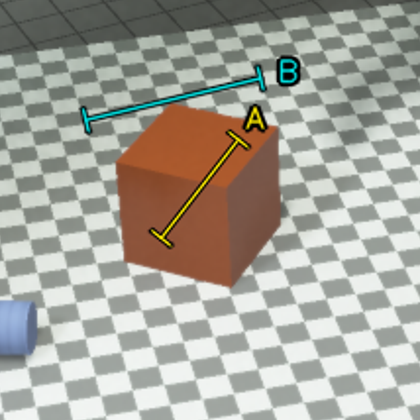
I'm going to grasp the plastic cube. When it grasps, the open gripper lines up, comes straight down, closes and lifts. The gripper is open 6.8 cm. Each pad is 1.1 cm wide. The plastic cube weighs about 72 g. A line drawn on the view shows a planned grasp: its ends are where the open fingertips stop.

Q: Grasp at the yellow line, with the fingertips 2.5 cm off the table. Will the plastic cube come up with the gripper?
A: Yes.
